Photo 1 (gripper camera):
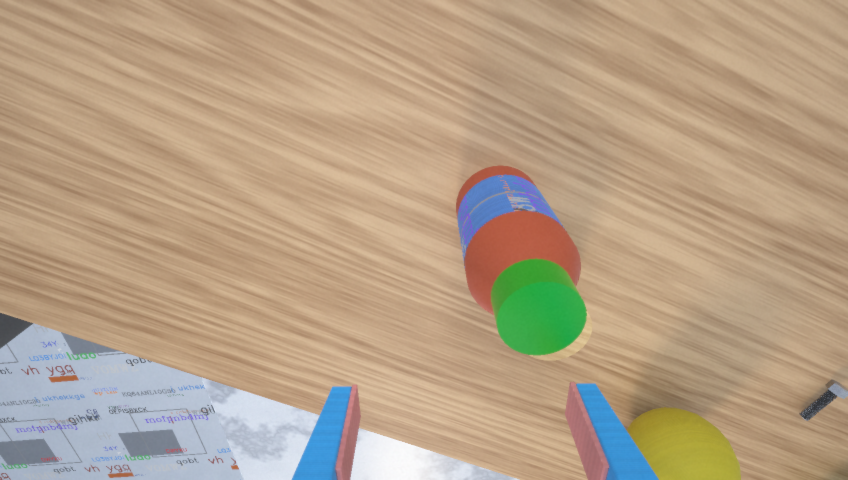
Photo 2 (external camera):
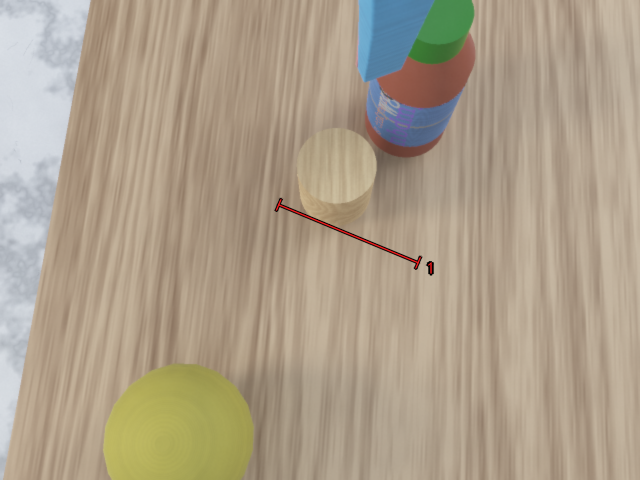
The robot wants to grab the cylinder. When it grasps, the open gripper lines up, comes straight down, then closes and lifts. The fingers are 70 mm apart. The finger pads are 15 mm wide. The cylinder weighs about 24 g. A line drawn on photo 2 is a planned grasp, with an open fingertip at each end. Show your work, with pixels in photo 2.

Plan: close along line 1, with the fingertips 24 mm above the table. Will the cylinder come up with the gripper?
Open fingertips: (278, 204) and (418, 262)
Way in: clear.
The fingers overlap it by 16 mm from their tips.
They only catch its edge, so the first finger pushes it aside.
Answer: No
